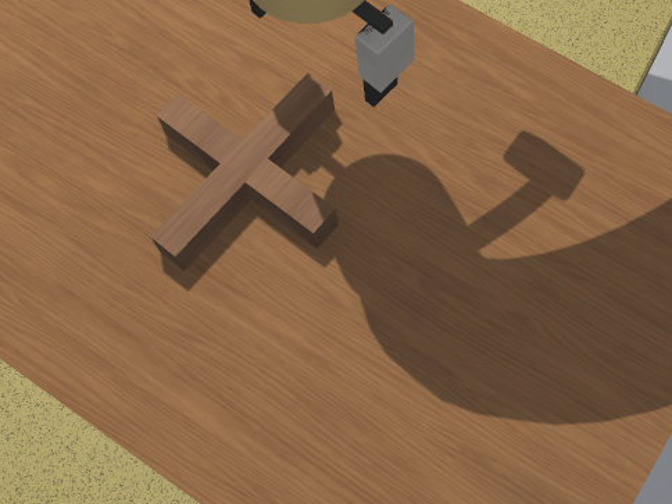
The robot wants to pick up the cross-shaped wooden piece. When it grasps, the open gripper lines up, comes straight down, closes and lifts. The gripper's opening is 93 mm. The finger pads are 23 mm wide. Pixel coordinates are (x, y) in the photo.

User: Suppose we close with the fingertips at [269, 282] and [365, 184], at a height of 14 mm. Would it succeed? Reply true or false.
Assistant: true
